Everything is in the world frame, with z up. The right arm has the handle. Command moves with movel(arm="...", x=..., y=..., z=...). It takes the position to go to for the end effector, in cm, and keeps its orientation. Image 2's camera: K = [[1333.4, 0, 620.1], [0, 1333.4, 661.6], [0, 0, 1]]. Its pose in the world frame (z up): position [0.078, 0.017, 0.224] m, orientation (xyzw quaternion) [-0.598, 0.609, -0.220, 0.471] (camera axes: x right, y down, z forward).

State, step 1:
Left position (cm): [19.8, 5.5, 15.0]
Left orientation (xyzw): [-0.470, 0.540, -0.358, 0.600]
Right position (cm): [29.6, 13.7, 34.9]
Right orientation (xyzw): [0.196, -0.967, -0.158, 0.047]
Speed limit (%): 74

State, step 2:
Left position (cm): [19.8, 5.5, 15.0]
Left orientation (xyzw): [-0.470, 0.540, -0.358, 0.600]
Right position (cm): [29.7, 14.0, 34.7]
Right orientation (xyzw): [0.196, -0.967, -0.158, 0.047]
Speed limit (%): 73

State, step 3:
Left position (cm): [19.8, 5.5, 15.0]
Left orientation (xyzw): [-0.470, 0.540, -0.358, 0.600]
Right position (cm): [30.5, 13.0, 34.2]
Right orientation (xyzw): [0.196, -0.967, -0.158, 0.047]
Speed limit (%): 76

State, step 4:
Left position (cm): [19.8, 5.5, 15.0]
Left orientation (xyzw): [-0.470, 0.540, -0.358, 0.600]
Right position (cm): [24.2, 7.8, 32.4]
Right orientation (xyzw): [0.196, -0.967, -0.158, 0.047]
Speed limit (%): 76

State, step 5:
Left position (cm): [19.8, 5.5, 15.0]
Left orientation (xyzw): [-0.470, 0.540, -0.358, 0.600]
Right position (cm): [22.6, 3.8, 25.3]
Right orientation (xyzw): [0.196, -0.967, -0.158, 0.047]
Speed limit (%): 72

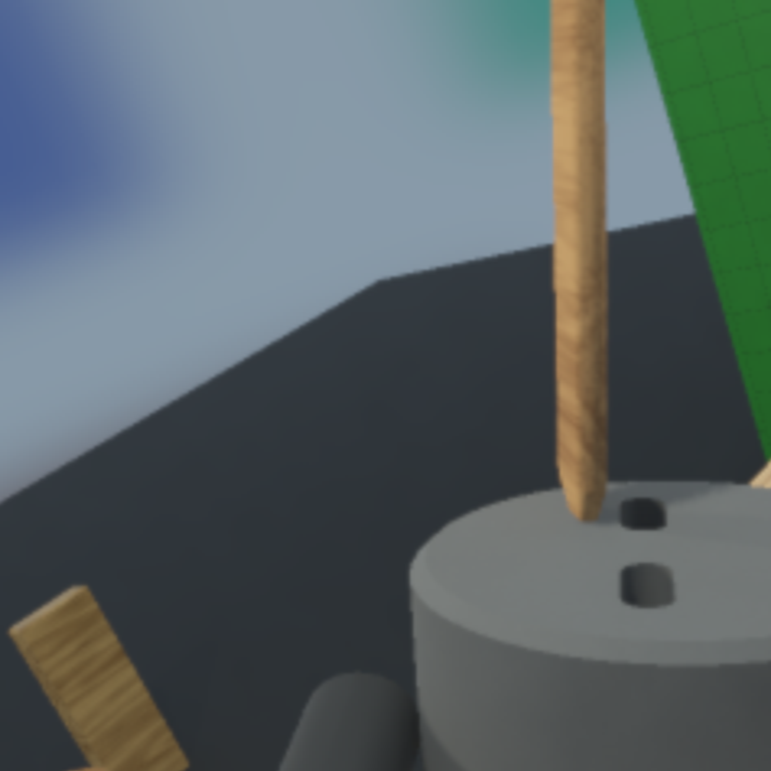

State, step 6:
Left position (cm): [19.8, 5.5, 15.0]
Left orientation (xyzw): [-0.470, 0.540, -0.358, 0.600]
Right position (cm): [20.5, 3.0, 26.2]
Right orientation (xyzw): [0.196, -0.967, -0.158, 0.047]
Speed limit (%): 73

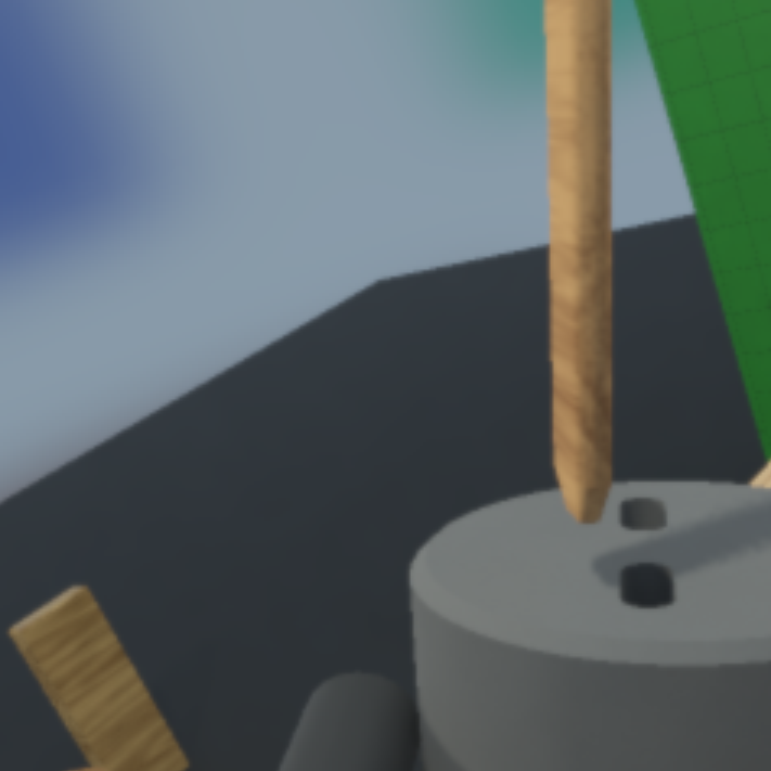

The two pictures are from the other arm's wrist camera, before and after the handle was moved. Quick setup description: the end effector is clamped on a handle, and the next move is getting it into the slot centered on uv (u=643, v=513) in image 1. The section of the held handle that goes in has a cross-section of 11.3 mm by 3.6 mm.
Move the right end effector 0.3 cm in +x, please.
movel(arm="right", x=20.8, y=3.0, z=26.2)
